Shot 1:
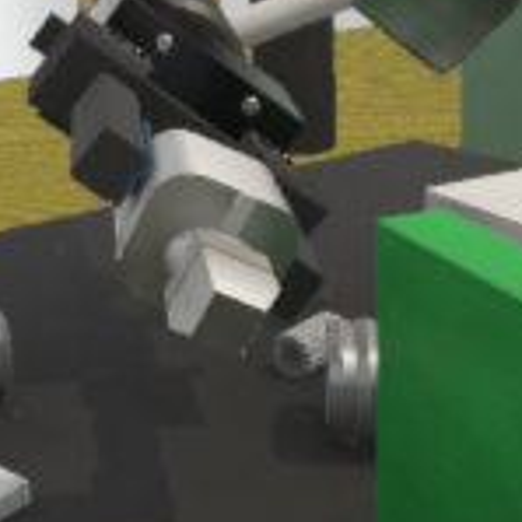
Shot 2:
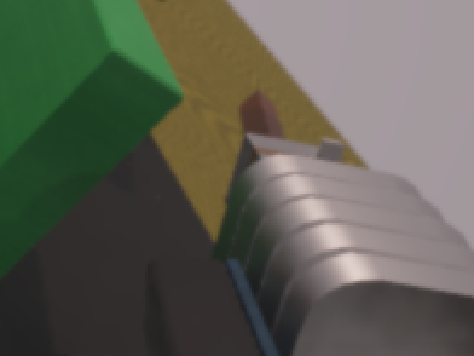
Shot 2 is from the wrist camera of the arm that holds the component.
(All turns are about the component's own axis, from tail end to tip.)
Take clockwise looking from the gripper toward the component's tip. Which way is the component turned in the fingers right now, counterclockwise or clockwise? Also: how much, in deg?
clockwise, 11 deg
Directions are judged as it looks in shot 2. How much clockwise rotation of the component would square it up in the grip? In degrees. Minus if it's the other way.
-11
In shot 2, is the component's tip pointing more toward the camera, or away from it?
away
